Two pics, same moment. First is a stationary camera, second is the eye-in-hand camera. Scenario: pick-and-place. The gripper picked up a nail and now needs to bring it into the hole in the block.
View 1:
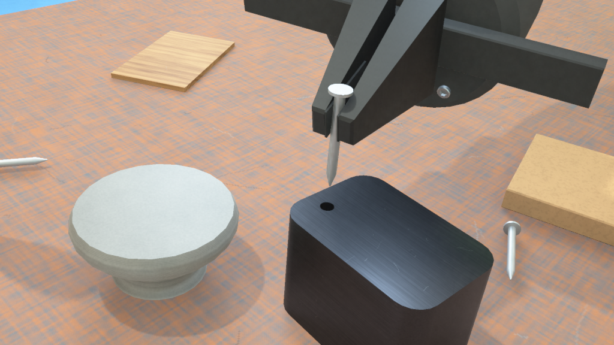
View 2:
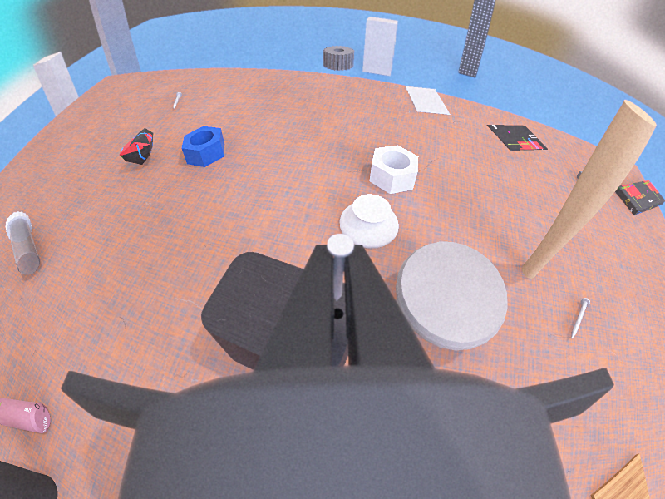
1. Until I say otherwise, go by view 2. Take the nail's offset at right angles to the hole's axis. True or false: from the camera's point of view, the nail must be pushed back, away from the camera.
False
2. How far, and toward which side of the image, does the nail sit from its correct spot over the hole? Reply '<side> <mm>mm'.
left 1mm
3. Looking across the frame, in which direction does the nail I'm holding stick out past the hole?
To the left.
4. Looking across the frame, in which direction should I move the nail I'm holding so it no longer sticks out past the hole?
To the right.
